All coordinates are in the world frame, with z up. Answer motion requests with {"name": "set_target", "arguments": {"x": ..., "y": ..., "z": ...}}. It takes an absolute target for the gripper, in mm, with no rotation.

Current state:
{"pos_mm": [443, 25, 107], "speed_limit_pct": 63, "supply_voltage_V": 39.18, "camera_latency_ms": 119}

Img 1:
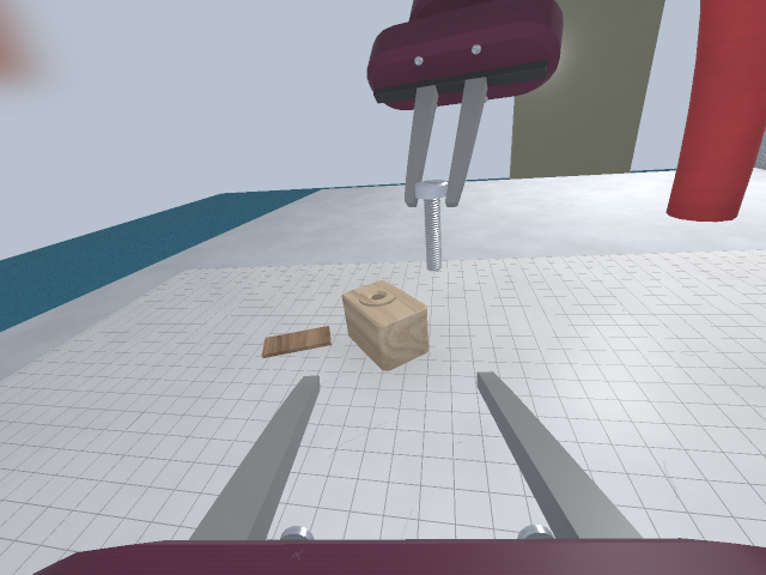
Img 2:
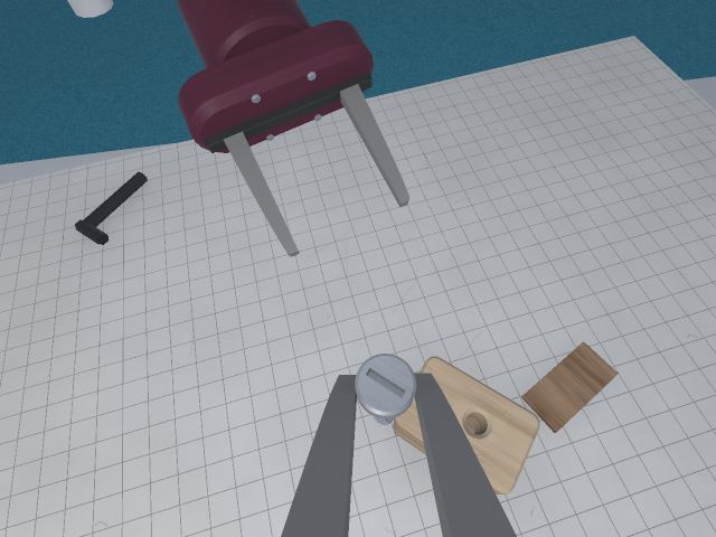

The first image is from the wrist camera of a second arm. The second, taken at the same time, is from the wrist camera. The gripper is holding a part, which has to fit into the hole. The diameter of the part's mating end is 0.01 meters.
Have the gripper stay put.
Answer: {"name": "set_target", "arguments": {"x": 443, "y": 25, "z": 107}}
